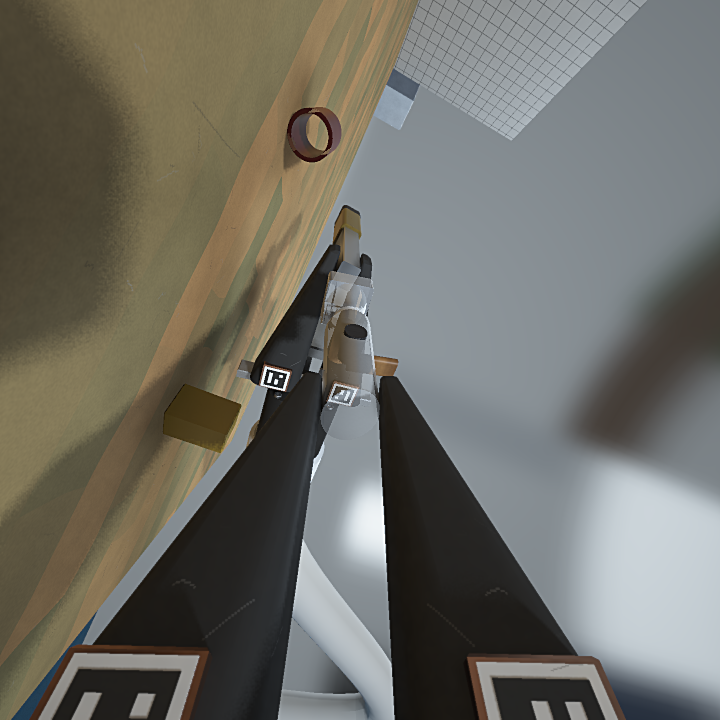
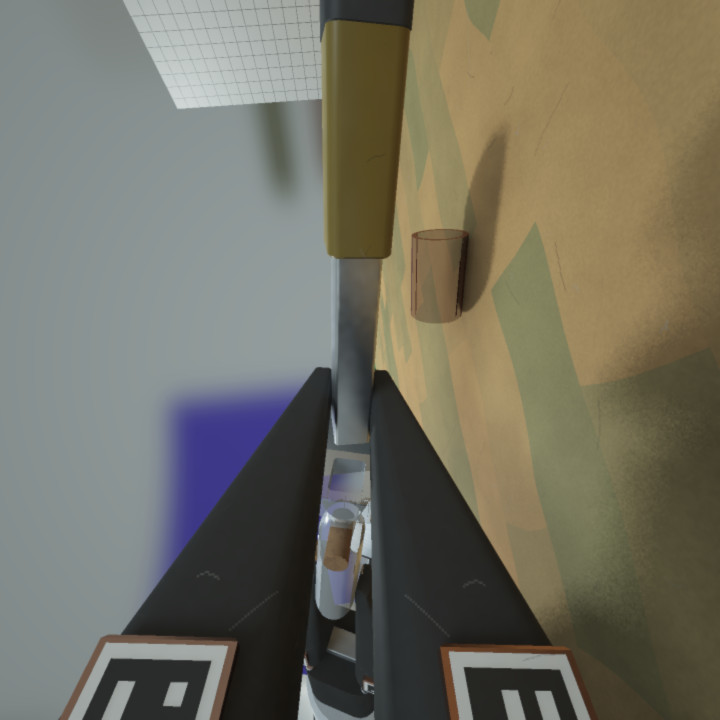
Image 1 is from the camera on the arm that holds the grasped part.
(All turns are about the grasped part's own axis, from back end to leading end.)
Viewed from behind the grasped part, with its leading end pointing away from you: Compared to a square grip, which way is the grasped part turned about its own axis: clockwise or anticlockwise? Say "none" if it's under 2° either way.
clockwise
